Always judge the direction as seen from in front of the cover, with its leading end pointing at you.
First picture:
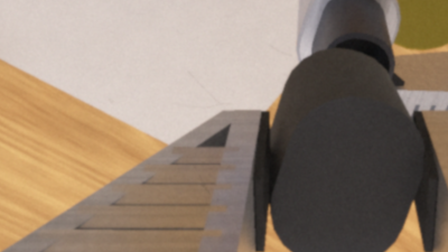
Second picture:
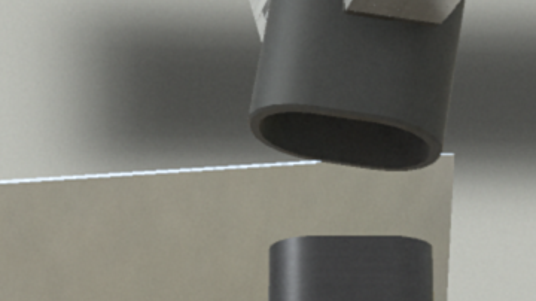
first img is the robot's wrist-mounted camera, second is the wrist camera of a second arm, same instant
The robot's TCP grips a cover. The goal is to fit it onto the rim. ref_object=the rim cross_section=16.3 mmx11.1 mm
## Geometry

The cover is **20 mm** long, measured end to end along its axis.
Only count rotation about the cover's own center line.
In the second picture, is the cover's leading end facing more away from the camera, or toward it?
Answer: toward
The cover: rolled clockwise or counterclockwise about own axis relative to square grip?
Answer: counterclockwise
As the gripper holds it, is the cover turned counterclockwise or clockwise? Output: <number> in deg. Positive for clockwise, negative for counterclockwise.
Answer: -17.2
